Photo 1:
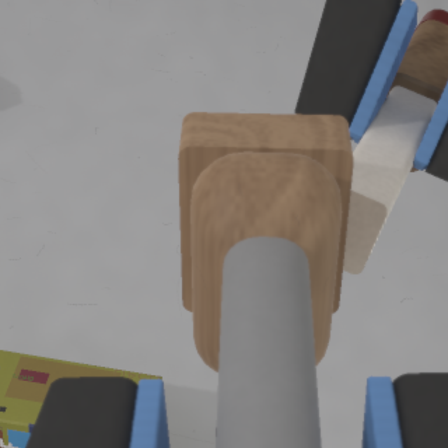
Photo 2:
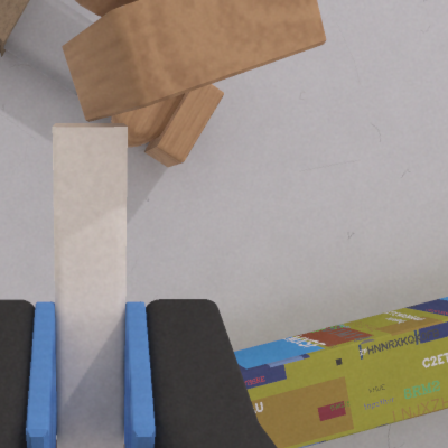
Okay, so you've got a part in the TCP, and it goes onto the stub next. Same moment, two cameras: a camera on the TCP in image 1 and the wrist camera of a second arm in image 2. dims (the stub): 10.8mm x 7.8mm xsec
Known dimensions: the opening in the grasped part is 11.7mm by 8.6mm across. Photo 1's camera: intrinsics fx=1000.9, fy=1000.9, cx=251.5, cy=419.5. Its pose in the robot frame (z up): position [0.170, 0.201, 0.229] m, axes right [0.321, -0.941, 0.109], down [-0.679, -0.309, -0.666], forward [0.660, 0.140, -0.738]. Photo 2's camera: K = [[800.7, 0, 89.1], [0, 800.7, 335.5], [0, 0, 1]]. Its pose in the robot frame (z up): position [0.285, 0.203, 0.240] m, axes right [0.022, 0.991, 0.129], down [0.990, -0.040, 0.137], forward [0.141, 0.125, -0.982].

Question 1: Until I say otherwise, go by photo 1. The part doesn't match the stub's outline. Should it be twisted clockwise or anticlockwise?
clockwise
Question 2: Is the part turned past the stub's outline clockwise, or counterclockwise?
counterclockwise
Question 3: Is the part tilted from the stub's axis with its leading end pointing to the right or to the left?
Left
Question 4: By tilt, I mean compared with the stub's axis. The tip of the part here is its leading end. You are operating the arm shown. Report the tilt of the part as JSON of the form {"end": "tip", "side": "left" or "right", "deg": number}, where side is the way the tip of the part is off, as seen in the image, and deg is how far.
{"end": "tip", "side": "left", "deg": 17}
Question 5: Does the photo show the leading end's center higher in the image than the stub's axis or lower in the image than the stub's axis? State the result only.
Higher
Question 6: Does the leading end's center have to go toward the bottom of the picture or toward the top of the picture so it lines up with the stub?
Down
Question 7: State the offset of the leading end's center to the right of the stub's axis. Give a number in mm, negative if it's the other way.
-10.0
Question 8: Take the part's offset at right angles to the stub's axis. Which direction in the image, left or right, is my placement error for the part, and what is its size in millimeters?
Left, 10.0 mm
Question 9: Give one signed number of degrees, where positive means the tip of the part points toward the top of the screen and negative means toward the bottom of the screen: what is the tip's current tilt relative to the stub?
6
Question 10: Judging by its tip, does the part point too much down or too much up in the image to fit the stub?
up
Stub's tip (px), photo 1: (346,231)
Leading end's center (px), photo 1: (262,198)
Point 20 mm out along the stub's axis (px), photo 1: (306,306)
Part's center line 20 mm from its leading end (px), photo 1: (264,292)
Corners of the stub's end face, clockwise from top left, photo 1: (332,182), (390,206), (359,277), (305,253)
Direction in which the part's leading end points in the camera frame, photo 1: [0.00, -0.68, 0.74]
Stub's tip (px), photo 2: (89,124)
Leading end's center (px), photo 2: (194,86)
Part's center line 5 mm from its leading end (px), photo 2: (181,38)
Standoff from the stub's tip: 3.9 mm
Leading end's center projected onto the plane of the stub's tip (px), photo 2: (193,125)
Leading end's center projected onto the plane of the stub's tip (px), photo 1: (271,186)
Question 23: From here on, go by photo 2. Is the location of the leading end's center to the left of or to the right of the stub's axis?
Right
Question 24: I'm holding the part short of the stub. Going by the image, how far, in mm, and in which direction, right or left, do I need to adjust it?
11.0 mm, left
